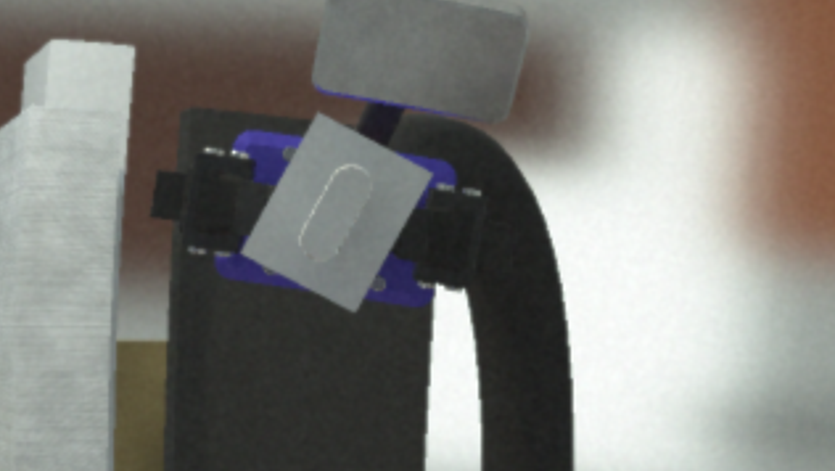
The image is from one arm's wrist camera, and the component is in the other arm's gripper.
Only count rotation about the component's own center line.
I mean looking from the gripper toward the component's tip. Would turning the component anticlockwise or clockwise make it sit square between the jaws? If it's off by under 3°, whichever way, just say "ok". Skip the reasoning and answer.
clockwise

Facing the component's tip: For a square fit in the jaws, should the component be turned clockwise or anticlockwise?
anticlockwise
